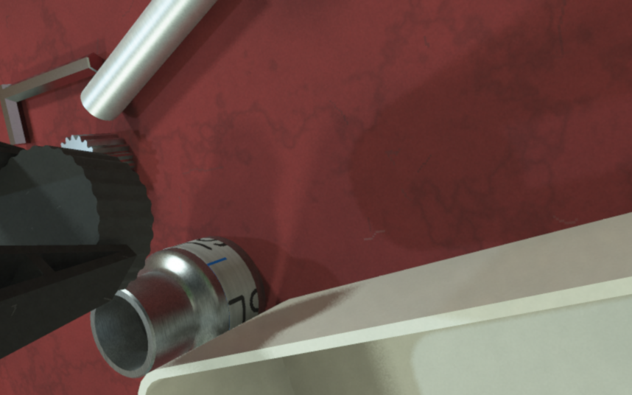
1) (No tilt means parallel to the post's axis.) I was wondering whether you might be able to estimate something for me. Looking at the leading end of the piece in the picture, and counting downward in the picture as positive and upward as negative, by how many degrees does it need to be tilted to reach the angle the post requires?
-8°
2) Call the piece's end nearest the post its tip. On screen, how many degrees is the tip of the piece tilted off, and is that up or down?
8°, down
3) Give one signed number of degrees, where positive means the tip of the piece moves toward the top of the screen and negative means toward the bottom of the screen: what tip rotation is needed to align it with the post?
8
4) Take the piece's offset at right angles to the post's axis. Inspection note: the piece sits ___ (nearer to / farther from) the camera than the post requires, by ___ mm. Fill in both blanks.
Nearer to, 28.8 mm
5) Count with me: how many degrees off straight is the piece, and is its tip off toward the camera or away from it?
11 degrees, away from the camera.
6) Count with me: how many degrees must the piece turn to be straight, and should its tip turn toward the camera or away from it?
11 degrees, toward the camera.
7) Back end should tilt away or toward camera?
away
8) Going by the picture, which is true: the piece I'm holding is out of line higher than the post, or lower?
higher
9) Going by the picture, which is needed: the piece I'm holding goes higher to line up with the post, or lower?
lower
